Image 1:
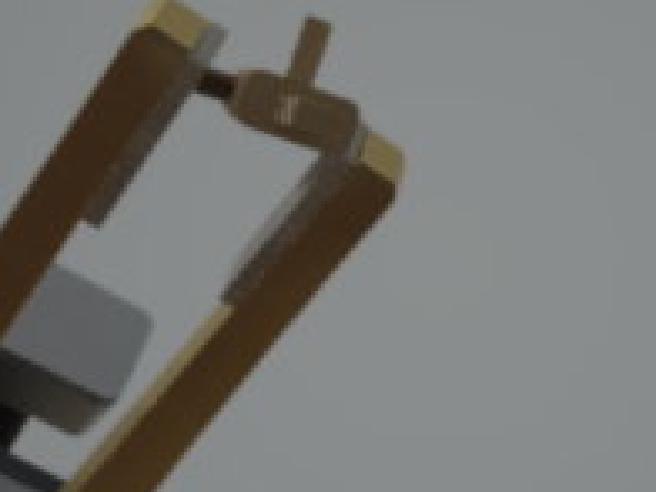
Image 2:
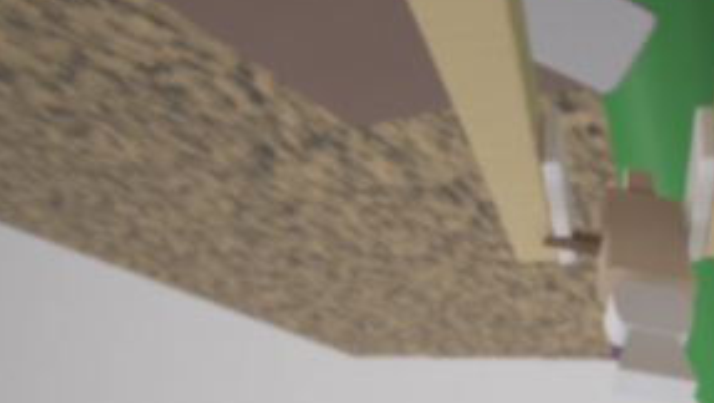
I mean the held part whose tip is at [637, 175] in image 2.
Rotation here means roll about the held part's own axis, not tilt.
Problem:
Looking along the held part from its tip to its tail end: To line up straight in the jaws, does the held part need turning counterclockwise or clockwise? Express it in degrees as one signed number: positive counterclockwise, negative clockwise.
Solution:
-14
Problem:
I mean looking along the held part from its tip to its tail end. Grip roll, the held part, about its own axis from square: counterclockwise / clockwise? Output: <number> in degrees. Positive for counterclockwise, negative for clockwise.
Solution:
14
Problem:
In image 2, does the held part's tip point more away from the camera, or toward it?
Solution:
Away
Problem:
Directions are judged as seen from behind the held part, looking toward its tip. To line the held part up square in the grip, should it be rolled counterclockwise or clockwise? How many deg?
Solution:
Counterclockwise, 14°
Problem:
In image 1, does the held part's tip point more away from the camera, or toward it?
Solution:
Toward
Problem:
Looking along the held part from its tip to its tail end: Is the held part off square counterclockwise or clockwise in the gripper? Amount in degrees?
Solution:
Counterclockwise, 14°
